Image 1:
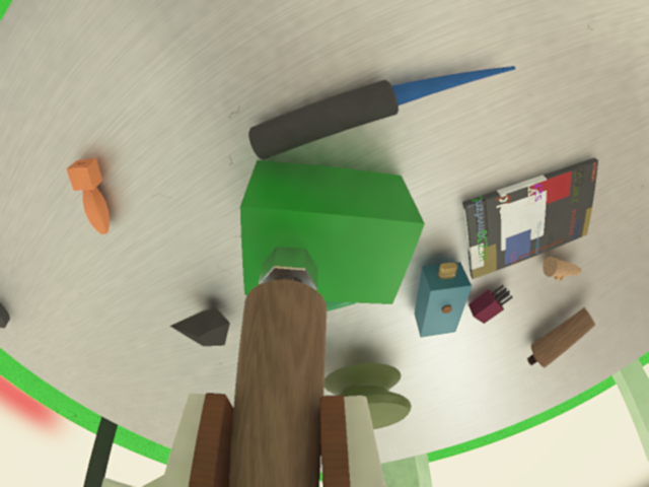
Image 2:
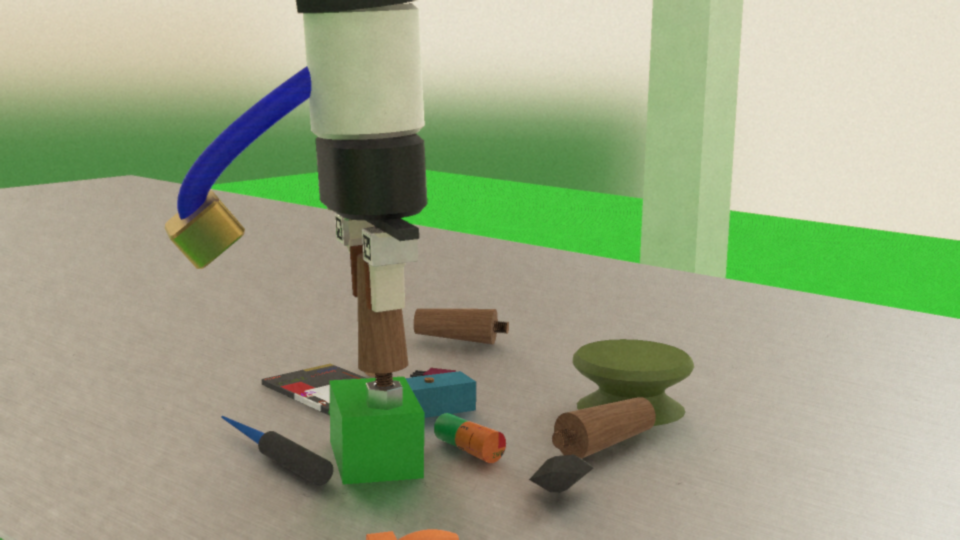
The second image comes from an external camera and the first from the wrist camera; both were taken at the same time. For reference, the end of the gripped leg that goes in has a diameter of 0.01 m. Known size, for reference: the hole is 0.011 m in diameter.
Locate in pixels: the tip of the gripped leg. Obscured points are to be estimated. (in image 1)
(287, 287)

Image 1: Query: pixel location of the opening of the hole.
(288, 286)

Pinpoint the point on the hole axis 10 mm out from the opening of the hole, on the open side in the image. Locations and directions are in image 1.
(286, 308)

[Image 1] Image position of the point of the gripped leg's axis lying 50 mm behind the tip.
(277, 419)

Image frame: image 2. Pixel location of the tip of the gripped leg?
(384, 384)

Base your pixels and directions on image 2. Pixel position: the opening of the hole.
(384, 384)

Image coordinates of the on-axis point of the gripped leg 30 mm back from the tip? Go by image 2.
(381, 332)

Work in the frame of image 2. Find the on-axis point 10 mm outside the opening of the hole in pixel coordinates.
(384, 367)

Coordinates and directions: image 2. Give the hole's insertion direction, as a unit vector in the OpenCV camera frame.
[-0.02, 0.98, 0.21]

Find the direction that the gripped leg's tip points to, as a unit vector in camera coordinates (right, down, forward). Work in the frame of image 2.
[0.04, 0.97, 0.24]

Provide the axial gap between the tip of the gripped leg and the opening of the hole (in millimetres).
0.4 mm

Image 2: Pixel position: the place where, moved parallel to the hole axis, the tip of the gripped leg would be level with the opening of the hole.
(384, 384)

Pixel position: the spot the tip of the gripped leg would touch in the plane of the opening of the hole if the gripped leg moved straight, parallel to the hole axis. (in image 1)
(287, 286)

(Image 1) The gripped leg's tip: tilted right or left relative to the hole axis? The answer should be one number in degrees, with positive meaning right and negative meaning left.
0.5

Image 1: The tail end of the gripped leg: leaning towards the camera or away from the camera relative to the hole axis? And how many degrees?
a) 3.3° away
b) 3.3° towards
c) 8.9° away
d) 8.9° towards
b

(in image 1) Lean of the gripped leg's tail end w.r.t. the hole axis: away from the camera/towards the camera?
towards

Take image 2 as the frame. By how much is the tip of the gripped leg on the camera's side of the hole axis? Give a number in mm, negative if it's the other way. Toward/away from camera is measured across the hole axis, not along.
0.3
